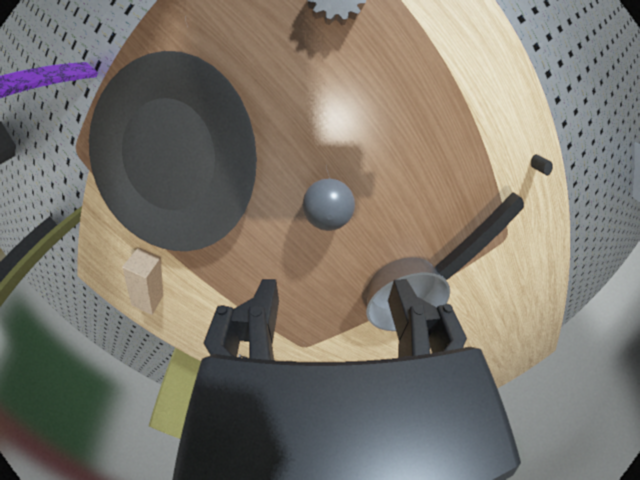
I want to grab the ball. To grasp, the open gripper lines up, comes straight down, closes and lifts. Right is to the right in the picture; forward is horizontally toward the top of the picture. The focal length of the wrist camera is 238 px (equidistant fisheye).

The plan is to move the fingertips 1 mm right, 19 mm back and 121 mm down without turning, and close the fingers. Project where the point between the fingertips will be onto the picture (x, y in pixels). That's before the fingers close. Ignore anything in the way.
(328, 212)

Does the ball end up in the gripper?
Yes
